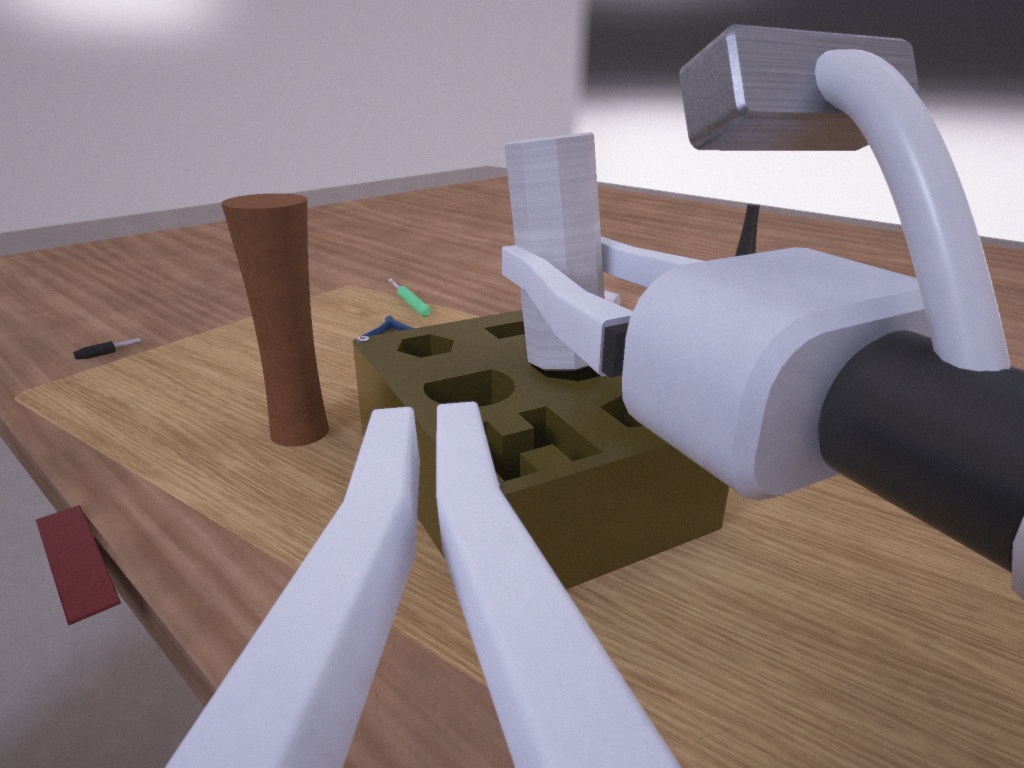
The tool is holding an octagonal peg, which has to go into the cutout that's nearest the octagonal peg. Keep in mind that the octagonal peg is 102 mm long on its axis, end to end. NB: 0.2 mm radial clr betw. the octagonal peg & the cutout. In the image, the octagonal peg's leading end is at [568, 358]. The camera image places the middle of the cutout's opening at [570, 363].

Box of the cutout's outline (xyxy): [531, 348, 610, 380]
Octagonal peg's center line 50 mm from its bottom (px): [559, 256]
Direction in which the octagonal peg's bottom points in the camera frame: [0.11, 0.94, 0.34]
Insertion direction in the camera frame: [-0.01, 0.90, 0.44]
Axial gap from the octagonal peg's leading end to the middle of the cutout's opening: 0.003 m
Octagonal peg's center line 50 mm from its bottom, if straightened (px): [573, 257]
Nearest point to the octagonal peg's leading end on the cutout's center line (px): [571, 357]
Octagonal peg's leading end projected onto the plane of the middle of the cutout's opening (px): [568, 364]
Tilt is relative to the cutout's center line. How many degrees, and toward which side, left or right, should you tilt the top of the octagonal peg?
7 degrees, right
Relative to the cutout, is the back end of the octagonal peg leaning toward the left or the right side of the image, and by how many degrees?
Toward the left side, 7 degrees
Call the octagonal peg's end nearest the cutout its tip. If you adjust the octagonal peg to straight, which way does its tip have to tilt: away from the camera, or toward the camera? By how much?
Away from the camera, 5 degrees
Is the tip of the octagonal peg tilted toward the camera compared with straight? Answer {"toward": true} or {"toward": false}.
{"toward": true}
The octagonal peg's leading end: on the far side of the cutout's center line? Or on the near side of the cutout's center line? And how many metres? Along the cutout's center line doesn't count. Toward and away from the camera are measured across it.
Near side, 0.001 m
